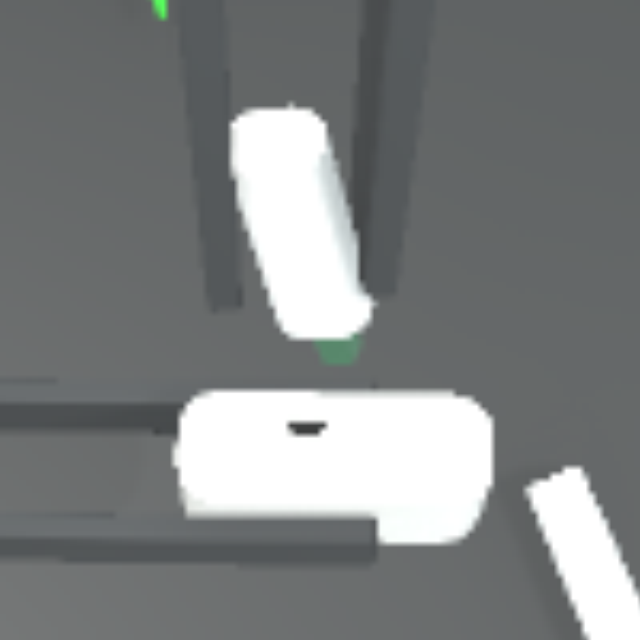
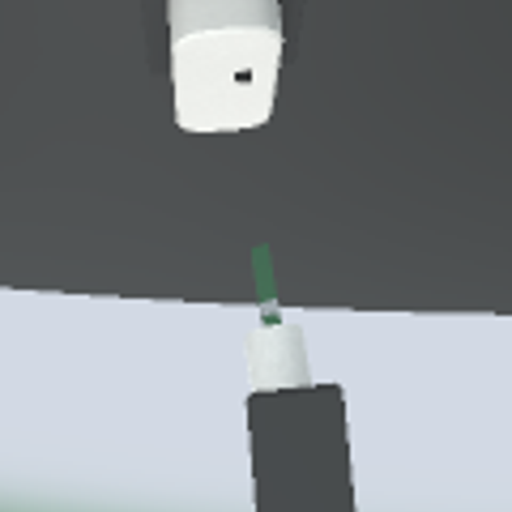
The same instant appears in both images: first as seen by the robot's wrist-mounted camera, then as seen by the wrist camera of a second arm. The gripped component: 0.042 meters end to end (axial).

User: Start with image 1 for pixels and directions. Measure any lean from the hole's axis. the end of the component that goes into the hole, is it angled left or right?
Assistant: right
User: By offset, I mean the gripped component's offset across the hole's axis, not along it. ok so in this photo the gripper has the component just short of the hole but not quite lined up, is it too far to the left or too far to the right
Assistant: too far to the right
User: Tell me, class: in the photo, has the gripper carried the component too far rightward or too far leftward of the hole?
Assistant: It has carried it too far rightward.
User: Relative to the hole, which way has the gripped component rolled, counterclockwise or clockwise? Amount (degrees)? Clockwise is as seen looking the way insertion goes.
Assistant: Unclear from this view: somewhere between 9 degrees clockwise and 26 degrees counterclockwise. I'd look again from closer, or from another side.
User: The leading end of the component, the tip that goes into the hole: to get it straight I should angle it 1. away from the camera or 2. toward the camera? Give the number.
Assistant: 1
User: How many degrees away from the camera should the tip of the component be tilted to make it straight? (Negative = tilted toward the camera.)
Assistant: 2°
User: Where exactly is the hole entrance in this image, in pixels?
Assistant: x=306, y=428
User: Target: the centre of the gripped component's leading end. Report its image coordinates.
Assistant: x=338, y=355
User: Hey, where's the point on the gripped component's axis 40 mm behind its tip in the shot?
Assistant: x=277, y=152
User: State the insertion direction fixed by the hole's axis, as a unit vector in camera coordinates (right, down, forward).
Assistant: [0.02, 0.43, 0.90]
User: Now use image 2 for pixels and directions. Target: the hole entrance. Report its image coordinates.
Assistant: x=243, y=76
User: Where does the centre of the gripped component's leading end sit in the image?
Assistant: x=259, y=251
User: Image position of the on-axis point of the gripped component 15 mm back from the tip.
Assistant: x=277, y=363
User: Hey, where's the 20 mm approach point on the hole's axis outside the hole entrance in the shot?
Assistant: x=258, y=225
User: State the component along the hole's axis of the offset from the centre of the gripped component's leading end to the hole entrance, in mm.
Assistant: 22.6 mm
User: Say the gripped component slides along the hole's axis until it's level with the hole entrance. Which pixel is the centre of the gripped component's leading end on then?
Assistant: x=242, y=85
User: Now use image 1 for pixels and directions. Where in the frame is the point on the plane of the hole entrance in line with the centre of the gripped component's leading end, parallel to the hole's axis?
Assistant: x=333, y=429
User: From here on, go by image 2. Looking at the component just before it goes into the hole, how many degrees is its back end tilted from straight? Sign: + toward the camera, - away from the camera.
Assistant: +9°
